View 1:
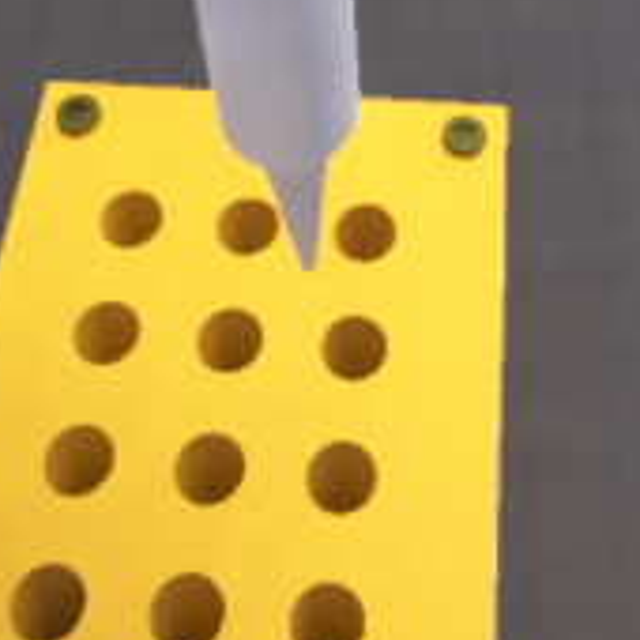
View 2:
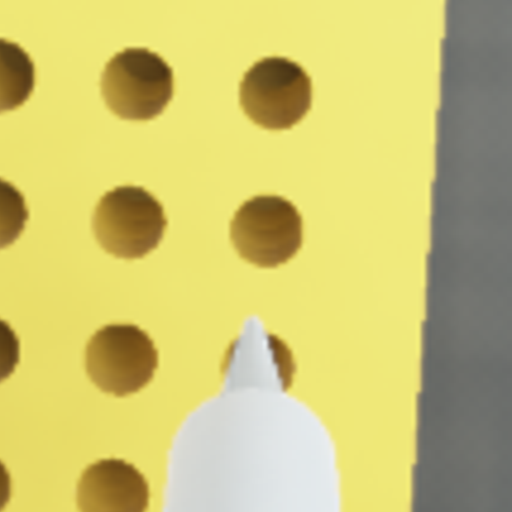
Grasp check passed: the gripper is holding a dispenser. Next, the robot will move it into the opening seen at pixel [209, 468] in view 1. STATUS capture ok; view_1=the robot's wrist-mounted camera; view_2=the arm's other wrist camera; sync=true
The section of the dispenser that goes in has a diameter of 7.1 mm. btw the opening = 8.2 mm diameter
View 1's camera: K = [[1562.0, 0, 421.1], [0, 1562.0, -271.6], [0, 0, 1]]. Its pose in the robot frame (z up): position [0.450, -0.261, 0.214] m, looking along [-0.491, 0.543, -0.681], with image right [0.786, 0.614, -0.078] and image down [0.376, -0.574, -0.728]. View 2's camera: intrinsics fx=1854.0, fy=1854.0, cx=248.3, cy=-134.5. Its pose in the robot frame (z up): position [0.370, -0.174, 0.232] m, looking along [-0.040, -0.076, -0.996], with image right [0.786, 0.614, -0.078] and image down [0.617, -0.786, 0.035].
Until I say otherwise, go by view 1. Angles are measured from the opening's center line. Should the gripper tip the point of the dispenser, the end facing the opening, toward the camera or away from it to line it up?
Toward the camera

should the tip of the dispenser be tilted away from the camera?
no
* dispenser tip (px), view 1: (309, 265)
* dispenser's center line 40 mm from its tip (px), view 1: (279, 34)
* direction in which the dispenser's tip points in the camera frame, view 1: [0.00, 0.69, 0.72]
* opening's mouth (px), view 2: (128, 222)
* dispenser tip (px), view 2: (252, 324)
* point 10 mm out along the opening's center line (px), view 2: (122, 244)
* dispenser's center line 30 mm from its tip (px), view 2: (252, 473)
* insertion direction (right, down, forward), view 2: [0.00, -0.04, 1.00]
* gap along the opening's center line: 0.0440 m
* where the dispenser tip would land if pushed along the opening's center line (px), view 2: (251, 208)
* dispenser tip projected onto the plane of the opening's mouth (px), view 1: (328, 454)
